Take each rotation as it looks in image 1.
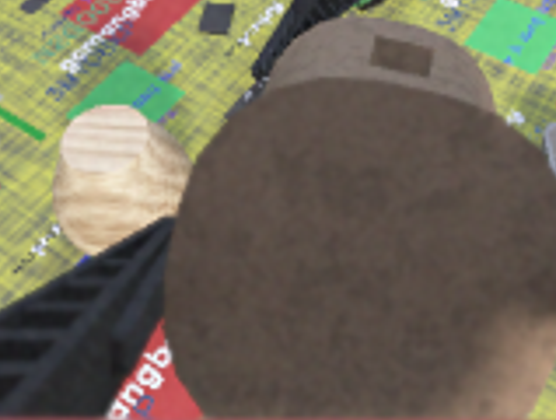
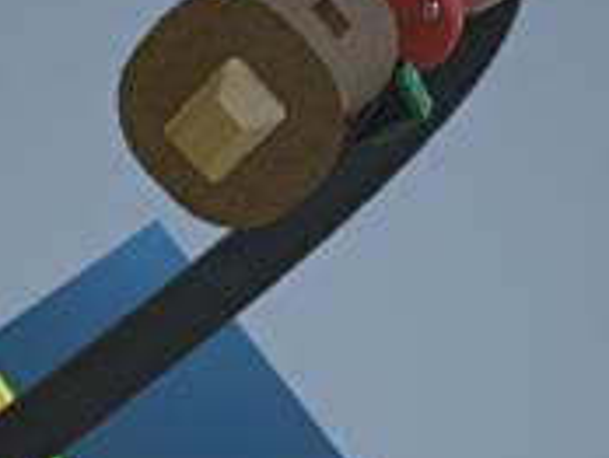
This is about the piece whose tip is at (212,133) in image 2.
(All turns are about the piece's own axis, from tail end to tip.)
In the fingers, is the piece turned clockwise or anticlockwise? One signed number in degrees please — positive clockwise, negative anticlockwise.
12.6
